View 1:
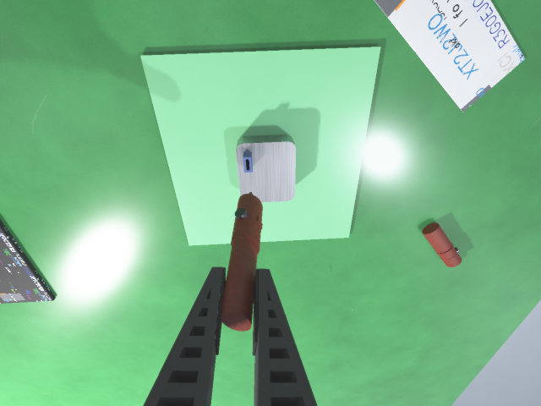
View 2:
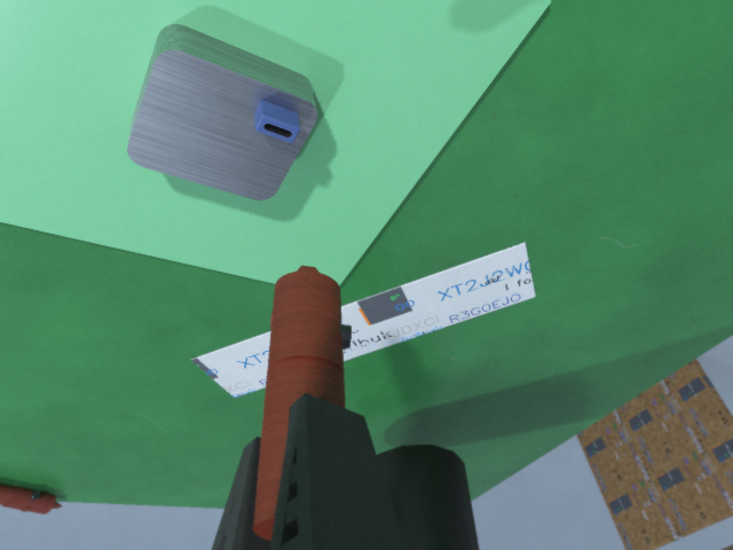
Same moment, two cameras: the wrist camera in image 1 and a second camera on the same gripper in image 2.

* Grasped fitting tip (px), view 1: [251, 194]
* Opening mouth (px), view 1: [247, 164]
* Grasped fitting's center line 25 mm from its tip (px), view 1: [247, 231]
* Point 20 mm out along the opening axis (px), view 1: [246, 179]
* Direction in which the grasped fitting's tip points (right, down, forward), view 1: [0.03, -0.68, 0.73]
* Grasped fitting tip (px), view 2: [308, 267]
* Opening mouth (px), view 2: [278, 130]
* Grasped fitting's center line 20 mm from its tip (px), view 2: [307, 326]
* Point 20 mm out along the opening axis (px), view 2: [283, 175]
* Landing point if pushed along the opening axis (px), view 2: [292, 147]
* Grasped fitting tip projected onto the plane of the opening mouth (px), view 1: [252, 156]

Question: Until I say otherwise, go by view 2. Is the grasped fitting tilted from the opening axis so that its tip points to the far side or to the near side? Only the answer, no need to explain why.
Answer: Far side

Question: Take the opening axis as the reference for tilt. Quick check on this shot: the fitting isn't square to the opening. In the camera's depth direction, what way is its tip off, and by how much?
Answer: Away from the camera, 8.6°

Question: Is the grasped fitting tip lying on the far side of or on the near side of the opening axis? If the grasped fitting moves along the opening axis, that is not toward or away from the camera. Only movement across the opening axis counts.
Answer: Far side

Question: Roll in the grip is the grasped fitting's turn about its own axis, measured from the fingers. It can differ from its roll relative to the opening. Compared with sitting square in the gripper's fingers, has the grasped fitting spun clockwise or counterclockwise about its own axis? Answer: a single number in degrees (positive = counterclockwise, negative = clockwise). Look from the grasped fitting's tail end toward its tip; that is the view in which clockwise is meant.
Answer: 24.7

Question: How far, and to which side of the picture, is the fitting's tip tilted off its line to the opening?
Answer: 5.9° to the right

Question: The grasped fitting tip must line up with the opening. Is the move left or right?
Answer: Left

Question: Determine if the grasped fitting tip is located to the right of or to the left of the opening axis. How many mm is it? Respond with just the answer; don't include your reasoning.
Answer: 3.4 mm right

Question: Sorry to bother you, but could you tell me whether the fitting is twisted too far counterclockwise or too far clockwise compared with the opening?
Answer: Counterclockwise

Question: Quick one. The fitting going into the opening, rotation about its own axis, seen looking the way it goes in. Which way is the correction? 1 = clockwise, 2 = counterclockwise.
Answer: 1

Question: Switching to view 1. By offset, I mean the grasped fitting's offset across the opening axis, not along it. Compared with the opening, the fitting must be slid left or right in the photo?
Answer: Left

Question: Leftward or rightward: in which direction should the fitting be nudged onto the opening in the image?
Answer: Leftward
